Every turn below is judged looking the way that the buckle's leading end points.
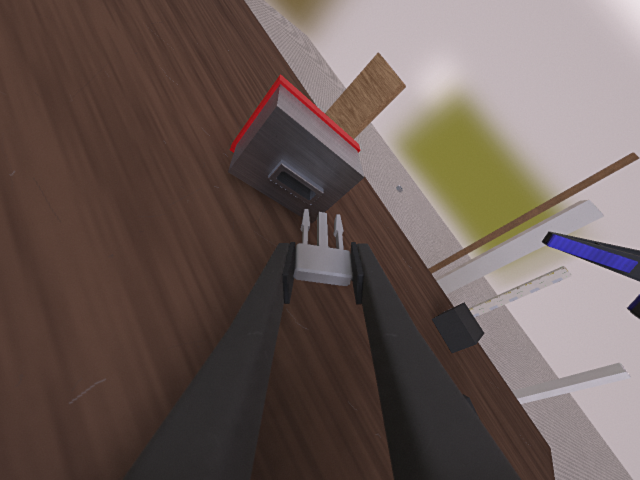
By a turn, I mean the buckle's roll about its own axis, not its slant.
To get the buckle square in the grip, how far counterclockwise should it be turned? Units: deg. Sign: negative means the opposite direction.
13
